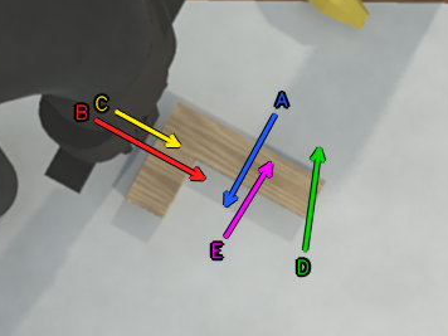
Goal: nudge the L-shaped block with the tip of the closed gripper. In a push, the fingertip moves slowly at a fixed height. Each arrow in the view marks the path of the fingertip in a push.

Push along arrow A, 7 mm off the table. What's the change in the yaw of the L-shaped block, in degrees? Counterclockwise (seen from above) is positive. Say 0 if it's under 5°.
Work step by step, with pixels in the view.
The push goes from (274, 115) to (226, 204).
In the view, it goes mostly down.
The center of mass is at (218, 165).
The push's line passes right of the center of mass.
Pushing down, right of the center of mass, turns it clockwise.
Answer: -30
